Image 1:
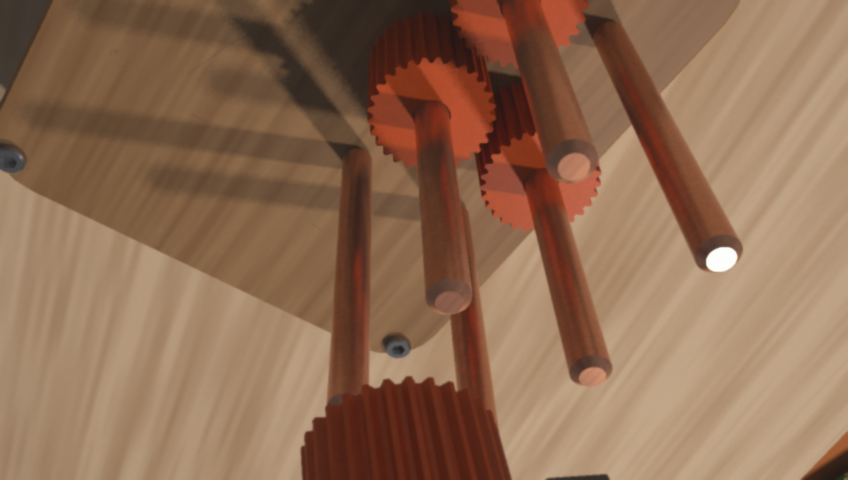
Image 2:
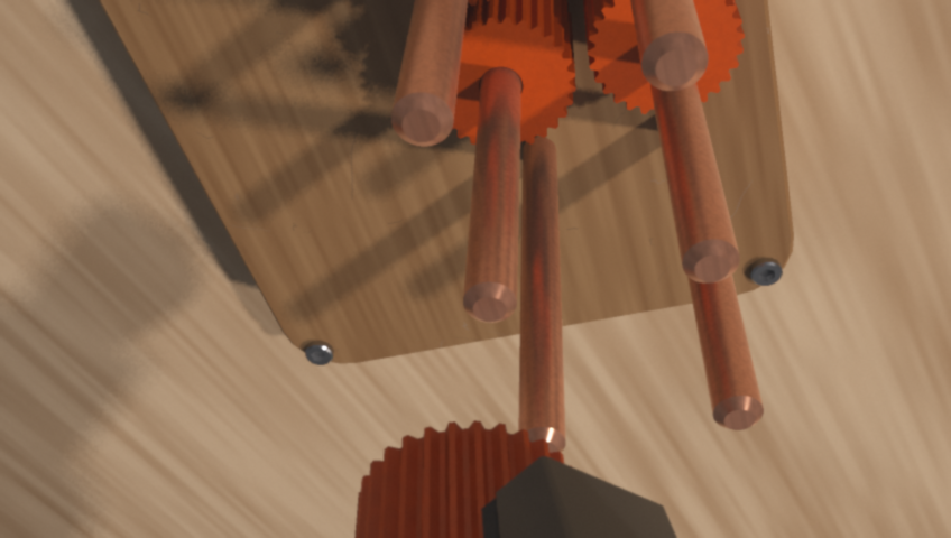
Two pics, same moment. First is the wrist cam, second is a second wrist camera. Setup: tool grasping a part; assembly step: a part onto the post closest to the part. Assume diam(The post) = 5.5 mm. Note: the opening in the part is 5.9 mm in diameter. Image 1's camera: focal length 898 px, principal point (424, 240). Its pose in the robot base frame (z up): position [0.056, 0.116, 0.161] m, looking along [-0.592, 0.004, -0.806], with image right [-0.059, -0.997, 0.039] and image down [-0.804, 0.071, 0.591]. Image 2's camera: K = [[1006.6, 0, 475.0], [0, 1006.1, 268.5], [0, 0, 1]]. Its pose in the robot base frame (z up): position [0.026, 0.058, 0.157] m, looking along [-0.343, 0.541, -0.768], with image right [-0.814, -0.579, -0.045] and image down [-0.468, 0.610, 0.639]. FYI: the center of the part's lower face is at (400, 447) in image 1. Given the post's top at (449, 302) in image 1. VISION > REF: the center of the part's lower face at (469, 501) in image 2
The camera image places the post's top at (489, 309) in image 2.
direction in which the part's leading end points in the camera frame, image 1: [-0.15, -0.59, 0.79]
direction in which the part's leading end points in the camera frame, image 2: [-0.03, -0.58, 0.82]
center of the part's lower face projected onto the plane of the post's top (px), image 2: (477, 358)
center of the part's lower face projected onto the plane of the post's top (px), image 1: (397, 326)
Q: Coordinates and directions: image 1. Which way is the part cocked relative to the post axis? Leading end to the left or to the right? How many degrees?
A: left, 6°
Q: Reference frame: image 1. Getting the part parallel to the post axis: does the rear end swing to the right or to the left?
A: left
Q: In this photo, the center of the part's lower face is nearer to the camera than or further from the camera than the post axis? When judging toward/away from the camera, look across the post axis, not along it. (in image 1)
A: further
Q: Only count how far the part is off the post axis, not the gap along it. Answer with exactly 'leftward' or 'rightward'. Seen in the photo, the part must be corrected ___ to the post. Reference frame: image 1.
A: rightward
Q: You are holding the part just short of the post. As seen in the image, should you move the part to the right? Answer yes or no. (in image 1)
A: Yes
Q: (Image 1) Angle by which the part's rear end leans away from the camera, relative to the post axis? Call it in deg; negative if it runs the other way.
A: 1
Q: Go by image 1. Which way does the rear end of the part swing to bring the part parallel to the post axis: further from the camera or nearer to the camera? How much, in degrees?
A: nearer, 1°
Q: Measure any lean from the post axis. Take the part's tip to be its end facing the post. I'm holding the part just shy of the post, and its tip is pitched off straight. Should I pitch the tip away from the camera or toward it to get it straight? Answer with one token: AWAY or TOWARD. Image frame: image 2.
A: TOWARD
